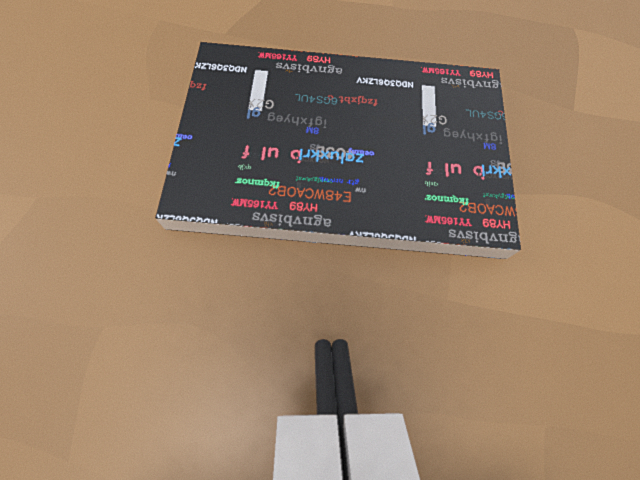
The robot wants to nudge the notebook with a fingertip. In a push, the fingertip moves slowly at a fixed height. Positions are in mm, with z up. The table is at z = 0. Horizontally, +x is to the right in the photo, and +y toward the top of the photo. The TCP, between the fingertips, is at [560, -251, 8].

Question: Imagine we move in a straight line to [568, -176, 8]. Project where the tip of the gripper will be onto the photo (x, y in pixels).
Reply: [346, 171]

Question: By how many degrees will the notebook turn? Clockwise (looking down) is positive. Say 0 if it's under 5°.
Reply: 0

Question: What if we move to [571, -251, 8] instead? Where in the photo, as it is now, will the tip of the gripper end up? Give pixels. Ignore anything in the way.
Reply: [359, 346]

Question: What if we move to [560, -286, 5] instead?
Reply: [331, 455]
